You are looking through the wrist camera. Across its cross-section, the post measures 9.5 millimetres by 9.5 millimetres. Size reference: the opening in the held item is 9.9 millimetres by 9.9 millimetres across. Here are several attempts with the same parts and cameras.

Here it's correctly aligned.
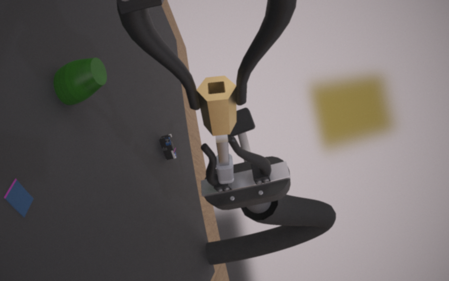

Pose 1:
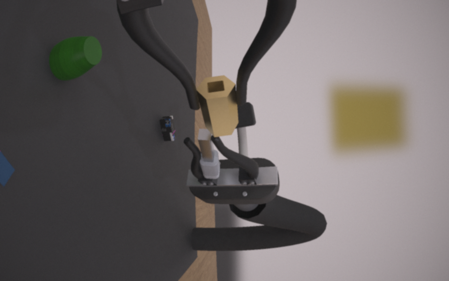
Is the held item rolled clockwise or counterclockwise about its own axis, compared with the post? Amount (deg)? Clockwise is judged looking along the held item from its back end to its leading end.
10° counterclockwise

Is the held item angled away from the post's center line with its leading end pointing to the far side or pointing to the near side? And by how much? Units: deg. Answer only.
8° to the near side

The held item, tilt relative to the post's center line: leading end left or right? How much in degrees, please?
4° right
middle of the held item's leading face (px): (221, 124)
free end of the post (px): (204, 134)
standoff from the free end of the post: 9.0 mm

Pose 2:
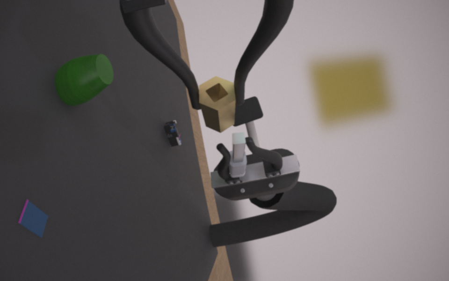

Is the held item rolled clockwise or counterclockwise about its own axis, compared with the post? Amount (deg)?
28° counterclockwise

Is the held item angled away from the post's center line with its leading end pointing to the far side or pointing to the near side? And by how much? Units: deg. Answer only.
7° to the far side

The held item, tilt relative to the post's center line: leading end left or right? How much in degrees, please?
1° left
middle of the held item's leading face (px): (219, 118)
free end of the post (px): (238, 138)
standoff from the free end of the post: 14.6 mm
